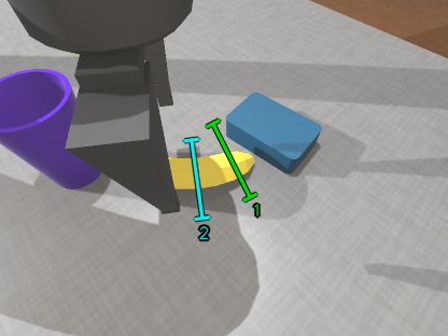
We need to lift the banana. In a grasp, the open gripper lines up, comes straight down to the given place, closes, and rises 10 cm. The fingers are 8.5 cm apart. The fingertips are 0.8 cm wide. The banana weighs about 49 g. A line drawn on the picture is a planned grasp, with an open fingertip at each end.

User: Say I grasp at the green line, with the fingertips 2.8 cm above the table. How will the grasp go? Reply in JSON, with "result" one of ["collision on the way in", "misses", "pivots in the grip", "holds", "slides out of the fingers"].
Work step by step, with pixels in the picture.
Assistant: Open fingertips: (212, 123) and (250, 197)
Way in: clear.
Between the pads: nothing. They close 0.2 cm short of it.
Answer: {"result": "misses"}
